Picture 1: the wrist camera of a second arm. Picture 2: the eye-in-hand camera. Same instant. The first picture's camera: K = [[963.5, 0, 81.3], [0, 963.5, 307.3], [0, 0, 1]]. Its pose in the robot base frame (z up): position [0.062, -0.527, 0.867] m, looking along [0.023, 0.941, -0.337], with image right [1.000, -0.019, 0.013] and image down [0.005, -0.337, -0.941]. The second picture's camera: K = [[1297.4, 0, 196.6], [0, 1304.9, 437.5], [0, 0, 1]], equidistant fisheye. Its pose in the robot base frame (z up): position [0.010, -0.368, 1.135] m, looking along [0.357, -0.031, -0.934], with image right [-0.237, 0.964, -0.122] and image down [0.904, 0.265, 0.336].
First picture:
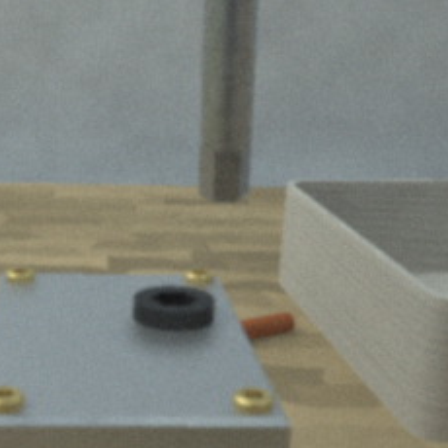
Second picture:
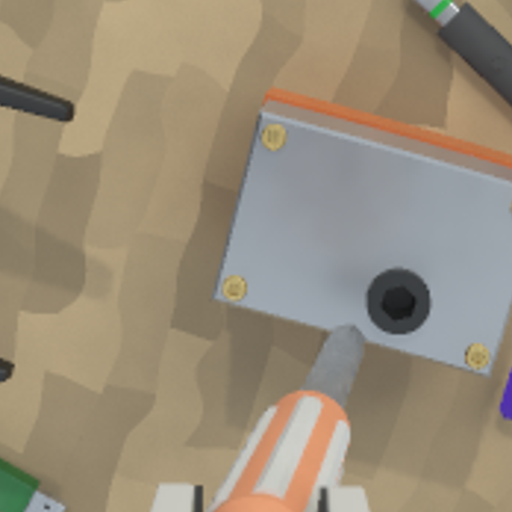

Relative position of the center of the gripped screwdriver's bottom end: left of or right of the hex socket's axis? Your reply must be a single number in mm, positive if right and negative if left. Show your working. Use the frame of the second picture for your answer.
Leading end at (347, 340), hex socket at (398, 303)
Gap along the axis ≈ 24.6 mm
Pushed straight in, it lands at (348, 315)
Its miss has a component of 49.5 px left
Scale that way ≈ 3.77 px/mm
Offset = 49.5 / 3.77 = 13.1 mm
Final answer: -13.1

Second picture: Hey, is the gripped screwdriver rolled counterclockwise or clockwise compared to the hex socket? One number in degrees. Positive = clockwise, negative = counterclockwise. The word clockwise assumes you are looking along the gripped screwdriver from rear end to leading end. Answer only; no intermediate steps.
3

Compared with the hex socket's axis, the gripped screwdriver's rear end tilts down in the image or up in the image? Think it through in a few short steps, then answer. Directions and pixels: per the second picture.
Leading end at (347, 340)
50 mm back along its center line: (326, 389)
If it were straight, that would be at (344, 404)
The difference has a component of 14.0 px up in the image
At about 4.55 px/mm, that's 14.0 / 4.55 = 3.1 mm
Its rear end leans asin(3.1 / 50) = 4° that way, so its leading end points down in the image
Final answer: Up

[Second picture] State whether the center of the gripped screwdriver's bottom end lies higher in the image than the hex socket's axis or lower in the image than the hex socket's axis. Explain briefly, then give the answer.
Leading end at (347, 340), hex socket at (398, 303)
Gap along the axis ≈ 24.6 mm
Pushed straight in, it lands at (348, 315)
Its miss has a component of 14.4 px down in the image
Scale that way ≈ 3.68 px/mm
Offset = 14.4 / 3.68 = 3.9 mm
Final answer: Lower
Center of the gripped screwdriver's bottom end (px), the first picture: (223, 196)
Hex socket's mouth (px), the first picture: (174, 298)
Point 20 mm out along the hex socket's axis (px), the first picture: (178, 205)
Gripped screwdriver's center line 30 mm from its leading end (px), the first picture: (229, 33)
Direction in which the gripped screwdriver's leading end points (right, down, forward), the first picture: [0.03, 0.91, 0.42]
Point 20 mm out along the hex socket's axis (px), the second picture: (400, 322)
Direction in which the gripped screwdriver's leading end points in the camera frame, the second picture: [0.20, -0.27, 0.94]
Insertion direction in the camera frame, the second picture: [0.12, -0.34, 0.93]
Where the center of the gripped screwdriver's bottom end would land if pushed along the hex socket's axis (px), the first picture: (215, 318)
